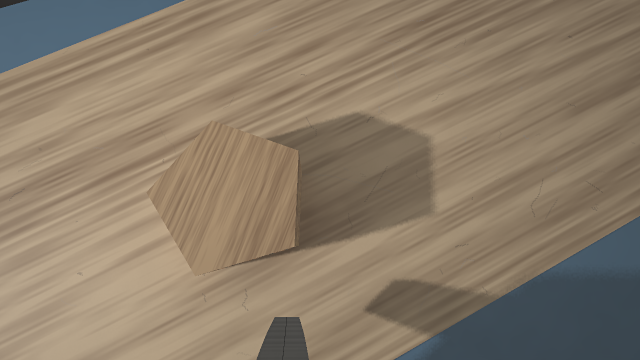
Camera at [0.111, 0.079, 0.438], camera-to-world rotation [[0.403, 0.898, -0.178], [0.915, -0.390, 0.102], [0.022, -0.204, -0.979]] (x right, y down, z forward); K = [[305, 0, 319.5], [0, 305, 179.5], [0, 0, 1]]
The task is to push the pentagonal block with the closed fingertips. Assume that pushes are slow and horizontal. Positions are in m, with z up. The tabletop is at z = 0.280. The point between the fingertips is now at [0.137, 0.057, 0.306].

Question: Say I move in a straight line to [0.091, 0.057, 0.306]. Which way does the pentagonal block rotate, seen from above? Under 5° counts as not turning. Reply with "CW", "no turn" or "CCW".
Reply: no turn

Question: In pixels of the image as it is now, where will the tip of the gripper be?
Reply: [247, 221]

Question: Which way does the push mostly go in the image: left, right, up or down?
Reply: up

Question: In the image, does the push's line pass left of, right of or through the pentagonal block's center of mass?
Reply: Through it

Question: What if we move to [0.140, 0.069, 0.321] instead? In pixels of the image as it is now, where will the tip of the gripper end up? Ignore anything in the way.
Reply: [320, 330]

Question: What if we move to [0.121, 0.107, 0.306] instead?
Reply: [382, 237]

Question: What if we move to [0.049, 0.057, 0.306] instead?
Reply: [213, 135]

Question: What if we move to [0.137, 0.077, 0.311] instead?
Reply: [333, 308]

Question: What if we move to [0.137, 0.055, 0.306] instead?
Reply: [283, 328]
